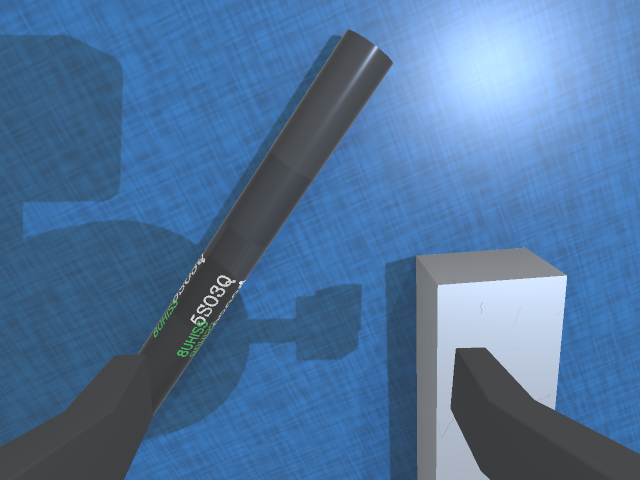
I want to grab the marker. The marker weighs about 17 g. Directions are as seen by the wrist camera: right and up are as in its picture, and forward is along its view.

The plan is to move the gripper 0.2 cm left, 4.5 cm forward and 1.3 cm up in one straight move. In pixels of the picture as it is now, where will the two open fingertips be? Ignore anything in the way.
[192, 303] and [409, 299]

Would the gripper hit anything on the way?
Yes
